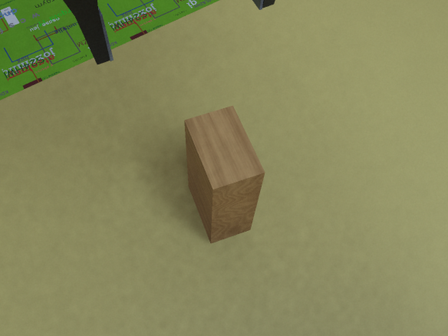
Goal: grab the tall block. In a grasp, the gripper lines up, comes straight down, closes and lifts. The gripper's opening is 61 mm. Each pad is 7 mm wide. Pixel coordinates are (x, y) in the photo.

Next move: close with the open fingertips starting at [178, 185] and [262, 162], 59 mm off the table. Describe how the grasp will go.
It's held firmly, and lifts cleanly.
